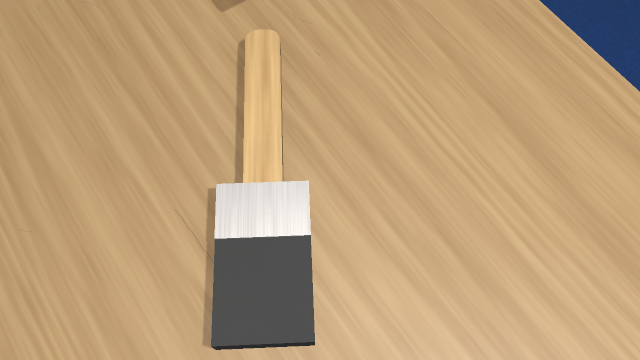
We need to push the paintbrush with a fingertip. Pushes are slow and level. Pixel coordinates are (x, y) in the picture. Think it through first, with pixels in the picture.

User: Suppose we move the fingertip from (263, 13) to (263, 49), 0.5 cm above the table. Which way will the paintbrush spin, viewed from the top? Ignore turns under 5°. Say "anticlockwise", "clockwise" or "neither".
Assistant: Center of mass: (263, 197)
The line of the push goes through the center of mass.
That leaves almost no lever to turn it.
Answer: neither
